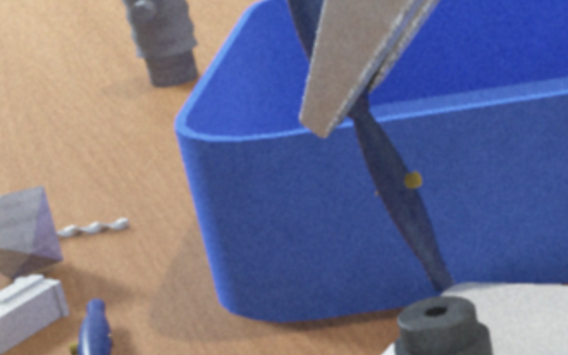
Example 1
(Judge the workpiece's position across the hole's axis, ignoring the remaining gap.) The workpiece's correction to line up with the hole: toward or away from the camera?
Toward
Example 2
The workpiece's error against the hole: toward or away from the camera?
Away
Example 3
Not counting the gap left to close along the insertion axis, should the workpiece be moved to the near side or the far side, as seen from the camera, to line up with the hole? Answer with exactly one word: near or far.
near
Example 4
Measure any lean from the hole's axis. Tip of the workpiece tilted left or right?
Right
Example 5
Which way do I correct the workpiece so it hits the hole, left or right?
left
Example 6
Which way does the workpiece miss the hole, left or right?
right
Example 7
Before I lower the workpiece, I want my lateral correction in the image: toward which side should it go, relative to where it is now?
The left.
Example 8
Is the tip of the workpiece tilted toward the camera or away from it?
toward
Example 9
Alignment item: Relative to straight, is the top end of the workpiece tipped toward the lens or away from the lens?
The top end is tipped 2.9° away from the lens.
